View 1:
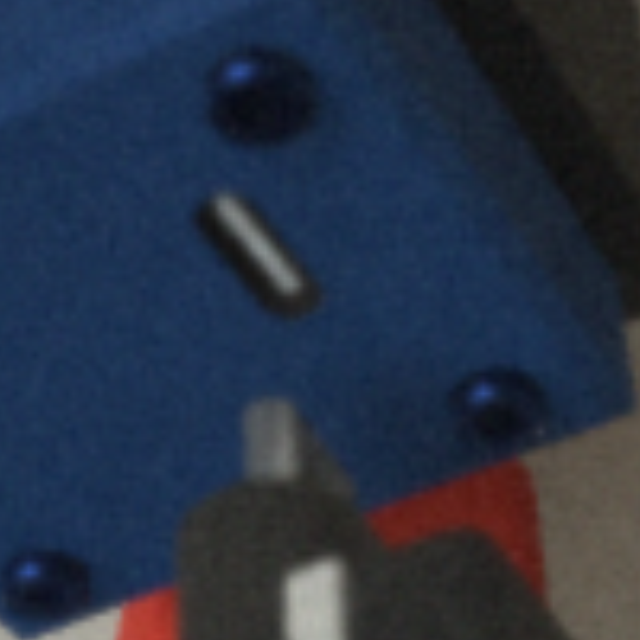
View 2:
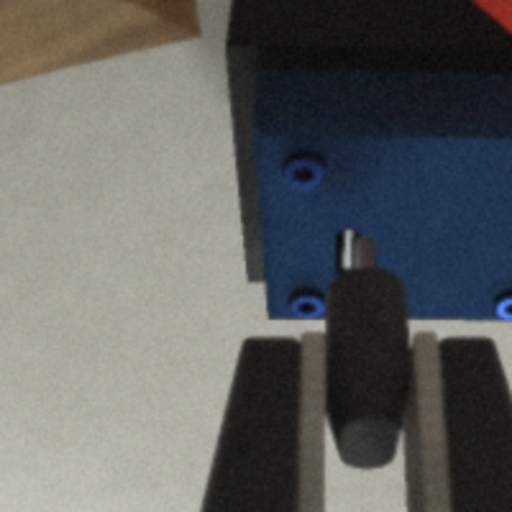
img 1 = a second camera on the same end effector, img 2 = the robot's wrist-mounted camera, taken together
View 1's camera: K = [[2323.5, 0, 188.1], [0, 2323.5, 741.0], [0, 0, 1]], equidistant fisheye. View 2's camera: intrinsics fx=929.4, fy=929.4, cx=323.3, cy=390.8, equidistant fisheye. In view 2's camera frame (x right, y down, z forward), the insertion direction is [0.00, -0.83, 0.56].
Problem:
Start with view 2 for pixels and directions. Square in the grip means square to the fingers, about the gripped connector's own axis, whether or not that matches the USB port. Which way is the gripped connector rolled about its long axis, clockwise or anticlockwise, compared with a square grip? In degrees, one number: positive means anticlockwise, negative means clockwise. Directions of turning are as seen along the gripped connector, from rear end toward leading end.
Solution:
-2.4

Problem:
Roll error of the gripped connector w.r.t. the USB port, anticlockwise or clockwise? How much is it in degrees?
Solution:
2.4° clockwise

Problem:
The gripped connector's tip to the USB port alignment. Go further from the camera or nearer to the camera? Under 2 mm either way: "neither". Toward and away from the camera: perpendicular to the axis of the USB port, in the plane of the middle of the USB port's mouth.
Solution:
further

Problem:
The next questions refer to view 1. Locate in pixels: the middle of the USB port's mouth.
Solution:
(259, 258)

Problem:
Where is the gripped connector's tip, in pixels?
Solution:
(300, 451)

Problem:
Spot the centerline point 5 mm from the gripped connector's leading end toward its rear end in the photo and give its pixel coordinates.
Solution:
(304, 534)

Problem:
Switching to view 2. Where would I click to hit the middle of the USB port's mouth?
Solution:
(348, 253)

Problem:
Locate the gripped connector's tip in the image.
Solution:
(363, 260)

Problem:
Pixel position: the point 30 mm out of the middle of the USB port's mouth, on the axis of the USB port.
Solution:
(352, 467)

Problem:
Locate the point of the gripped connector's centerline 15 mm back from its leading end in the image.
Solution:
(366, 367)

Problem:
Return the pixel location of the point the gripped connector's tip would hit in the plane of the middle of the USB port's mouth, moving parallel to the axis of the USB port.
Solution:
(361, 219)

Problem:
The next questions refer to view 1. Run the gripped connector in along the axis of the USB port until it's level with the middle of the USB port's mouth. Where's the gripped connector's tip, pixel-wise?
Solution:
(296, 347)
